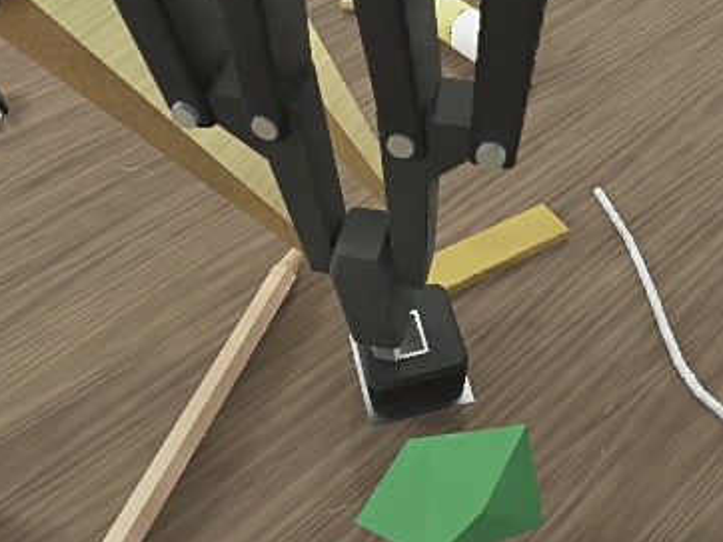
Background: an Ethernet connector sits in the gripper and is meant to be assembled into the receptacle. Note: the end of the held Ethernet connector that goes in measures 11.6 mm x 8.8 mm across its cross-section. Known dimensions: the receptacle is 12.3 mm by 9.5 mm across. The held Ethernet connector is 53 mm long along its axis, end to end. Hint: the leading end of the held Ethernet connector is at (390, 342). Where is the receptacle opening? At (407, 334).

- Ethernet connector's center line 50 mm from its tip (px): (365, 241)
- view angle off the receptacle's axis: 26 degrees
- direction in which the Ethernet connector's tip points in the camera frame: [0.06, 0.48, 0.88]
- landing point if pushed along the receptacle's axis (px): (390, 342)

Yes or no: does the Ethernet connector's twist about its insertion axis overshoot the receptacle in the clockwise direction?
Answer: Yes

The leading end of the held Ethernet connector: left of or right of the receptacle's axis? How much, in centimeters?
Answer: left, 0.5 cm

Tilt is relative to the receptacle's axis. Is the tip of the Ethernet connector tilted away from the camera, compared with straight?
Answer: No

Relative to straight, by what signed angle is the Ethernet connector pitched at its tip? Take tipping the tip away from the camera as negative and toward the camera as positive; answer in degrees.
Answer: +2°

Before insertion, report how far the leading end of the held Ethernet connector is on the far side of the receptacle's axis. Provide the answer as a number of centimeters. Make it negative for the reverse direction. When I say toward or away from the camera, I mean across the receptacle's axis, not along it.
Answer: -0.2

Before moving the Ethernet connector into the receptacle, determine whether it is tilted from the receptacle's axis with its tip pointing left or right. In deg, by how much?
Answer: right, 3 degrees

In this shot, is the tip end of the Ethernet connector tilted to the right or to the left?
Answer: It's tilted to the right.
